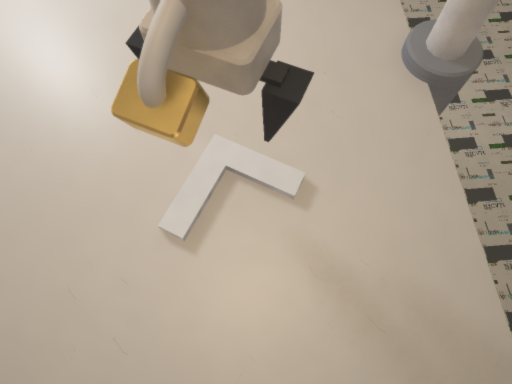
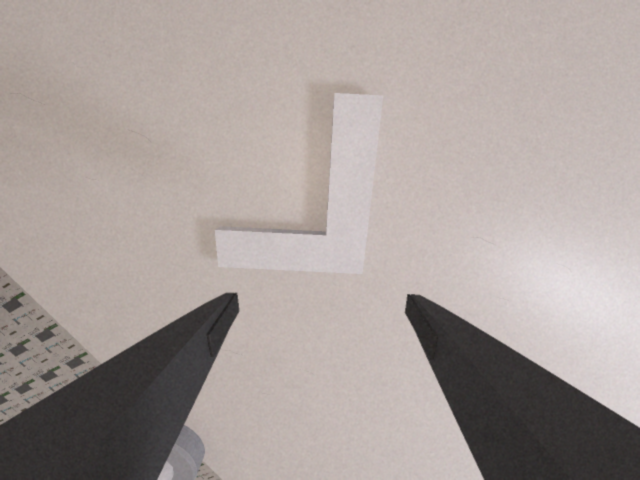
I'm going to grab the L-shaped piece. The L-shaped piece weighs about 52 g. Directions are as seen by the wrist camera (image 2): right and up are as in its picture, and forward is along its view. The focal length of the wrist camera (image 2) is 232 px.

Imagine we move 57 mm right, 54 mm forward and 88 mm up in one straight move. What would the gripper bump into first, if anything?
The L-shaped piece

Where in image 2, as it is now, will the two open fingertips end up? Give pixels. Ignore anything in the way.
(349, 151) and (460, 152)

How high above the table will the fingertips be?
-2 mm
